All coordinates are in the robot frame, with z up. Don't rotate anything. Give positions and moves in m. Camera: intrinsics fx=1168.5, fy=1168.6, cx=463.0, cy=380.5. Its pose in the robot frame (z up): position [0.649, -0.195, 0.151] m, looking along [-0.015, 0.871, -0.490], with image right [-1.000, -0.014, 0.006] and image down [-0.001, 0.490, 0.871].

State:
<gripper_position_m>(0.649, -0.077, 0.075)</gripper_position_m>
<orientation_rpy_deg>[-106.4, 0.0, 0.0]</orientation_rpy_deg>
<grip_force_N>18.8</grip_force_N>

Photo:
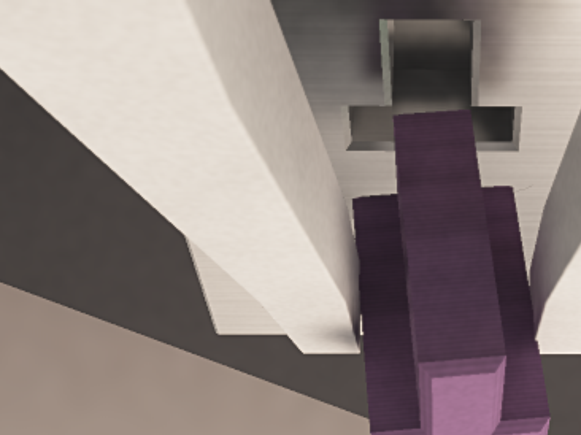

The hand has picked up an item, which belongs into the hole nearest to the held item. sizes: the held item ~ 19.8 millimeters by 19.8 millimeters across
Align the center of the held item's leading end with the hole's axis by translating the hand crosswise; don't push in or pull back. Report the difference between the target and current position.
(0.000, -0.001, 0.000)
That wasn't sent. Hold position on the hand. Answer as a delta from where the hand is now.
(0.000, 0.000, 0.000)
